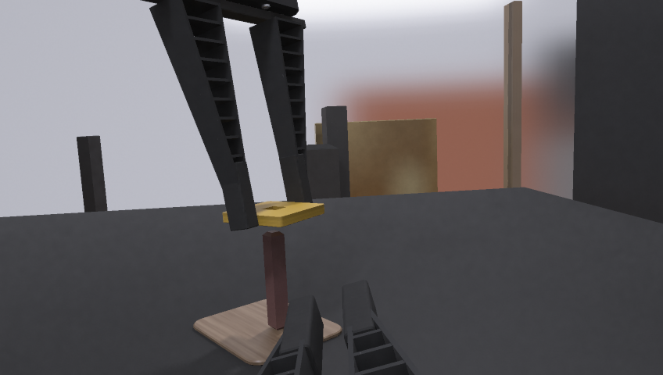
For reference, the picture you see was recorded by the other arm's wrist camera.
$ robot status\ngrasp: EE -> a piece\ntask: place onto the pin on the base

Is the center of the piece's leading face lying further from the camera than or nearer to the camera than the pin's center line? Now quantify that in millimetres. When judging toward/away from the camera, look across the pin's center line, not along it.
Can't tell exactly from this view: probably between 11.0 mm nearer and 1.0 mm further. A closer look or another angle would help.

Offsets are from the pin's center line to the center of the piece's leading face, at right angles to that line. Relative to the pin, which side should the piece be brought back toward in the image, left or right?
Left

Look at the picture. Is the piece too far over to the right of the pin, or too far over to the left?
right

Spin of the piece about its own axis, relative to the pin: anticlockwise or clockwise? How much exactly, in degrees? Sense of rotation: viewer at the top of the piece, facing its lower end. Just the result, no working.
Anticlockwise, 17°
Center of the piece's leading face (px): [274, 217]
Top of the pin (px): [273, 231]
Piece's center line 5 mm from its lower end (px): [274, 209]
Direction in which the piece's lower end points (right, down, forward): [0.05, 0.99, 0.13]
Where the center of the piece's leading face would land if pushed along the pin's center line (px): [275, 232]
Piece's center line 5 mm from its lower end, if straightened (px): [274, 209]
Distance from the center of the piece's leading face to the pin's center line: 2.7 mm
